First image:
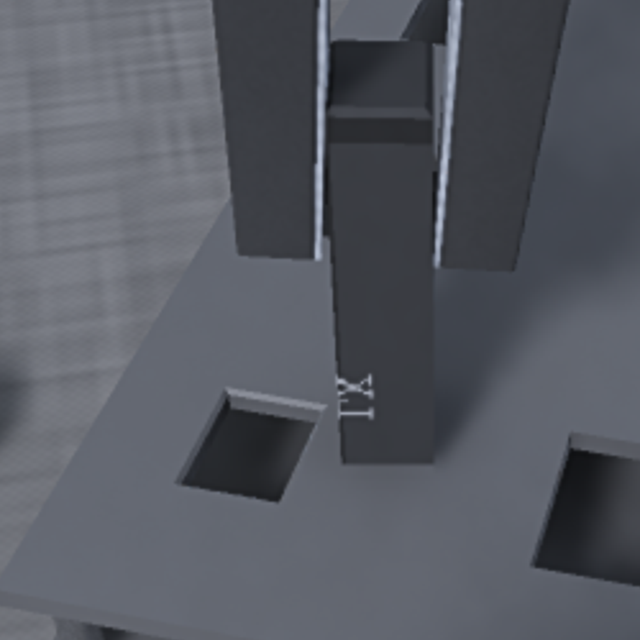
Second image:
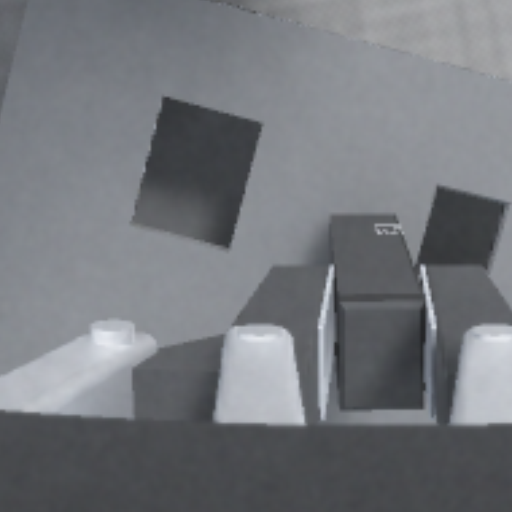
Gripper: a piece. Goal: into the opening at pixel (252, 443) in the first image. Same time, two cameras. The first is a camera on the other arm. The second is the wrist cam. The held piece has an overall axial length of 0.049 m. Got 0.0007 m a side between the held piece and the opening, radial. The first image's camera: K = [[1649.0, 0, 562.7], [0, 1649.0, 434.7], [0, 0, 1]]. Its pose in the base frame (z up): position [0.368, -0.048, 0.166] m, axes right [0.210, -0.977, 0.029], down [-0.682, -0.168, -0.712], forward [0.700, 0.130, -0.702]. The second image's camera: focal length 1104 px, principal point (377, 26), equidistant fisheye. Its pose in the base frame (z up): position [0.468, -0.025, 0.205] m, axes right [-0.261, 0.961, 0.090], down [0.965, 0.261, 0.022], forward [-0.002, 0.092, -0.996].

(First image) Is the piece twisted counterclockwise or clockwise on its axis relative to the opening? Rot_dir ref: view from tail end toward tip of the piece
Counterclockwise
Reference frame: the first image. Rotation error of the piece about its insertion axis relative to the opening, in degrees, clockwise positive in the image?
-15
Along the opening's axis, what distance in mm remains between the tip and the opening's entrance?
0.5 mm
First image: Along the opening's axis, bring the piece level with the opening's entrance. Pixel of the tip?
(389, 430)
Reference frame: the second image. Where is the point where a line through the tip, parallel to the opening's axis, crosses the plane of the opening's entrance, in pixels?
(362, 255)
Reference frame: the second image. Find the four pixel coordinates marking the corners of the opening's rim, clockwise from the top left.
(437, 188), (506, 205), (480, 294), (412, 278)
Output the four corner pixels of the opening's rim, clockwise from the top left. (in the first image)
(228, 391), (321, 407), (278, 499), (179, 481)
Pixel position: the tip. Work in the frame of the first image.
(389, 427)
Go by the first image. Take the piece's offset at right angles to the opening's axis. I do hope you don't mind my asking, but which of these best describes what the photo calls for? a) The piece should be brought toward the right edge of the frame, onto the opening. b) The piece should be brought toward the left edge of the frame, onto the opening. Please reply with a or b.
b
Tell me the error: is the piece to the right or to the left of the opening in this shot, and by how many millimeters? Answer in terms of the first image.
To the right, 16.6 millimeters
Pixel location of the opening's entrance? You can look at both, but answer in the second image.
(459, 242)
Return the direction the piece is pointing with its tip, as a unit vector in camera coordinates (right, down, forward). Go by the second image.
[-0.06, -0.06, 1.00]
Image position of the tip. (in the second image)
(362, 256)
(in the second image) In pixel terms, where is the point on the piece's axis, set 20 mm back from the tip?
(369, 291)
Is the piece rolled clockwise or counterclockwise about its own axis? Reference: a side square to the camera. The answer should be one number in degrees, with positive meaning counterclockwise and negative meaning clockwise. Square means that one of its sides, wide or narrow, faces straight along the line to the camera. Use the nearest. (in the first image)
-2
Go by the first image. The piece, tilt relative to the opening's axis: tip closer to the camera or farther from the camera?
Closer
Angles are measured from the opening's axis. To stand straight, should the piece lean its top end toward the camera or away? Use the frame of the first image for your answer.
toward
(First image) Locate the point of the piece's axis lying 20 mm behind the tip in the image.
(385, 297)
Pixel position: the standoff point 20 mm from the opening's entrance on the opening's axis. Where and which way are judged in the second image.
(480, 269)
